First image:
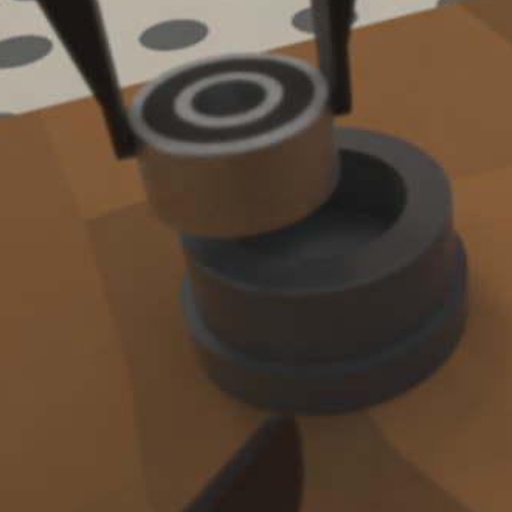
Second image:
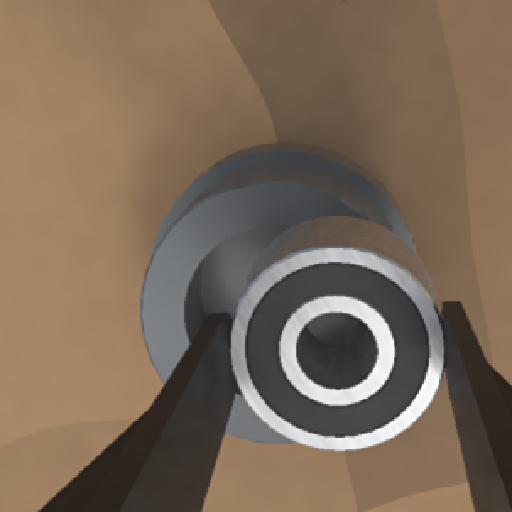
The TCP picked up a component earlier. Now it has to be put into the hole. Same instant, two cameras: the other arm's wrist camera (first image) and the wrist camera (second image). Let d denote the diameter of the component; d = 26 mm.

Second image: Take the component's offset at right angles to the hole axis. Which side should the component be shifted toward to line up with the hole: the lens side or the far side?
the far side
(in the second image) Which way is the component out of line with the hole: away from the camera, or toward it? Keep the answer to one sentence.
It is out of line toward the camera.
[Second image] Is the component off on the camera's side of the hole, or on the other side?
the camera's side
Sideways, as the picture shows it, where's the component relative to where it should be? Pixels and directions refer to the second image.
Too far right
